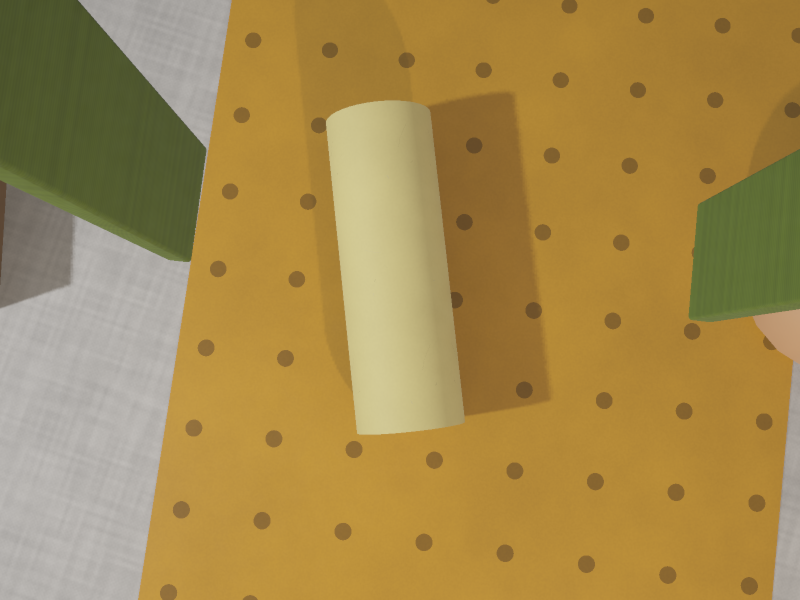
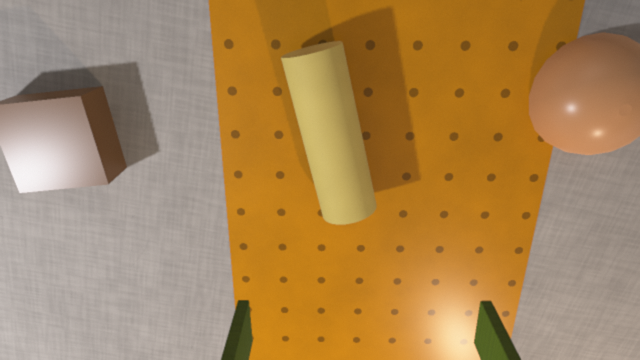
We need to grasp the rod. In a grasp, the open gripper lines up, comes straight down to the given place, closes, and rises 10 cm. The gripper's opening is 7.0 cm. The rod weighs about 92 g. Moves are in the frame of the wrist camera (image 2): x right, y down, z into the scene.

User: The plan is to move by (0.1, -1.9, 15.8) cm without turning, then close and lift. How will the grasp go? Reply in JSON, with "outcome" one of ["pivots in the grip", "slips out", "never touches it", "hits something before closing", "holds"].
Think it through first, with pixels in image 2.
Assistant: Open fingertips: (289, 218) and (395, 218)
Their height above the table: 1.5 cm
Way in: clear.
The fingers overlap it by 2.0 cm from their tips.
They meet a corner or a slope.
That's too steep for friction to hold.
Answer: {"outcome": "slips out"}

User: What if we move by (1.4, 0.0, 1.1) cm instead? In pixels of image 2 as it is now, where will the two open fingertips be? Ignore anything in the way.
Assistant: (296, 310) and (505, 311)

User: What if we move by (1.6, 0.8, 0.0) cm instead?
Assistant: (303, 348) and (529, 349)

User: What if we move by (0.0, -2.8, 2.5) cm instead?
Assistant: (261, 224) and (452, 224)

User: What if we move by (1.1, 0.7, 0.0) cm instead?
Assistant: (287, 345) and (514, 346)
